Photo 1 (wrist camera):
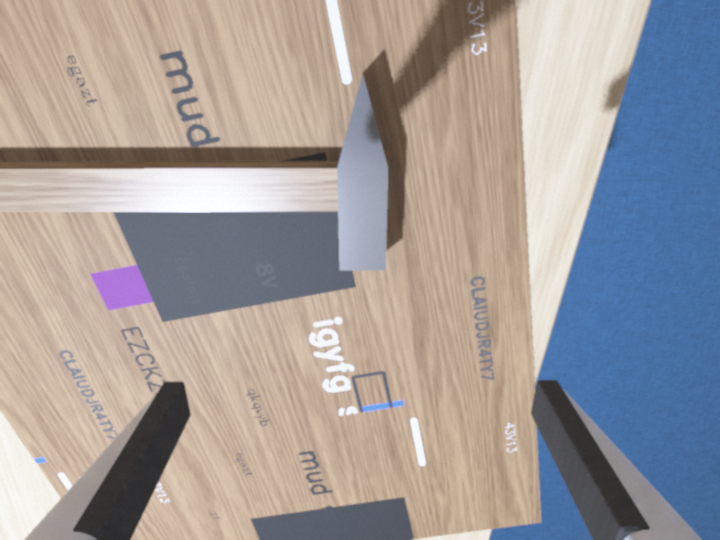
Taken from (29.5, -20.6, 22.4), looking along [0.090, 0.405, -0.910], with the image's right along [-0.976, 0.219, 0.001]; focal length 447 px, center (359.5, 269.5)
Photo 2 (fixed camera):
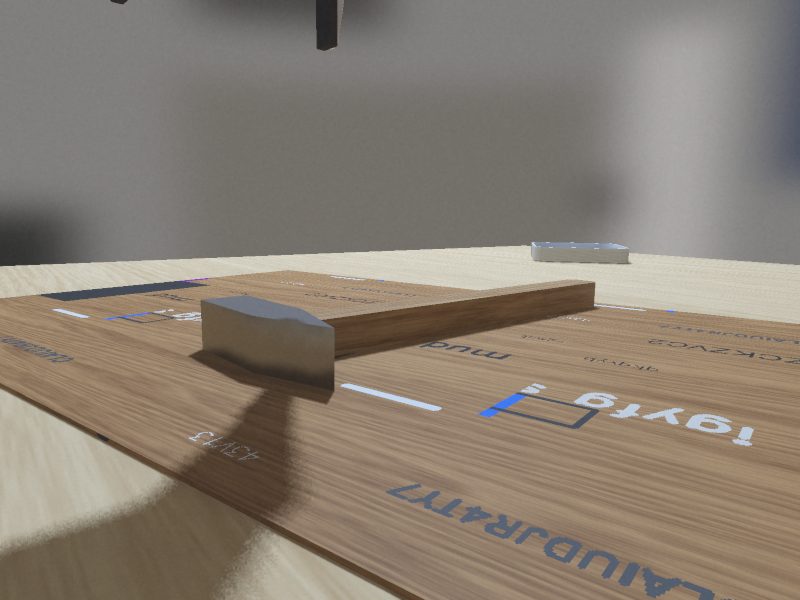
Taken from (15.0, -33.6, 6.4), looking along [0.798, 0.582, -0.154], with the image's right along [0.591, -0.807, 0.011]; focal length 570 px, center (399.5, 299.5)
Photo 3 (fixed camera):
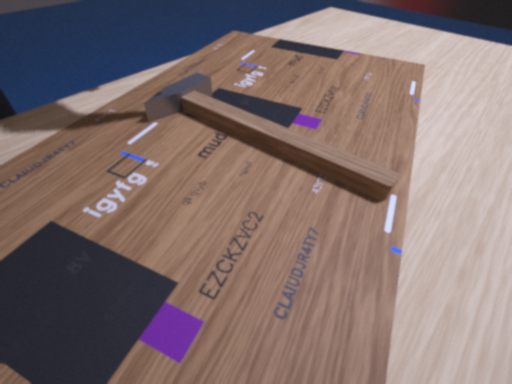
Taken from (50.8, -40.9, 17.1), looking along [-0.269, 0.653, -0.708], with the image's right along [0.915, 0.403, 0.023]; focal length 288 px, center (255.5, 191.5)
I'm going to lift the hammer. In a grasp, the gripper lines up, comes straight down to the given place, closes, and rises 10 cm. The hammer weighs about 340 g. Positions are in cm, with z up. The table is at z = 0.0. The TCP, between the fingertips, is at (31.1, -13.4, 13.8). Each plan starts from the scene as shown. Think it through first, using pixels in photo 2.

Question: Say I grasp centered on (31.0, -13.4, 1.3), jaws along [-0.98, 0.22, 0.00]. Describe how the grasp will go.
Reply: Open fingertips: (143, 336) and (322, 313)
Their height above the table: 1.3 cm
Way in: clear.
The fingers overlap it by 0.9 cm from their tips.
Width at the pads: 2.2 cm
Once gripped, the pads press on it head-on.
Weight: about 340 g
Center of mass: (301, 329), 2.6 cm horizontally from the middle of where it's gripped
The pads can hold that.
Answer: It's held firmly, and lifts cleanly.

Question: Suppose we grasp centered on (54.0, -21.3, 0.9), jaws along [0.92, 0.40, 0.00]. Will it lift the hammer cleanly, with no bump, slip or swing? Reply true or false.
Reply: Open fingertips: (597, 302) and (584, 285)
Their height above the table: 0.9 cm
Way in: clear.
The fingers overlap it by 0.8 cm from their tips.
They meet a corner or a slope.
That's too steep for friction to hold.
Answer: false

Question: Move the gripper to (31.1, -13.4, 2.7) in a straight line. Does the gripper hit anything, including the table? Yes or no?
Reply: Path of the gripper's tip: (236, 26) to (244, 292)
Height above the table: 13.8 cm to 2.7 cm
Nothing is in the way.
Answer: No

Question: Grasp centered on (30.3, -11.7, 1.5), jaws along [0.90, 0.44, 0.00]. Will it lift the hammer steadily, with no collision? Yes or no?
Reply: Open fingertips: (151, 337) and (247, 303)
Their height above the table: 1.5 cm
Way in: clear.
The fingers overlap it by 0.8 cm from their tips.
They meet a corner or a slope.
That's too steep for friction to hold.
Answer: No

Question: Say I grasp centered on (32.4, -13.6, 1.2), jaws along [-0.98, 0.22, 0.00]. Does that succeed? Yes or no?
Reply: Open fingertips: (181, 335) and (346, 313)
Their height above the table: 1.2 cm
Way in: clear.
The fingers overlap it by 1.1 cm from their tips.
Width at the pads: 2.2 cm
Once gripped, the pads press on it head-on.
Weight: about 340 g
Center of mass: (301, 329), 2.6 cm horizontally from the middle of where it's gripped
The pads can hold that.
Answer: Yes

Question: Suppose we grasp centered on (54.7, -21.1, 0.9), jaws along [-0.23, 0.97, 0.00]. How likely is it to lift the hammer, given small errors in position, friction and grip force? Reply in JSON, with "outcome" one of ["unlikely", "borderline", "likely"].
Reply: Open fingertips: (529, 289) and (655, 297)
Their height above the table: 0.9 cm
Way in: clear.
The fingers overlap it by 0.9 cm from their tips.
They only catch its edge, so the first finger pushes it aside.
Answer: {"outcome": "unlikely"}
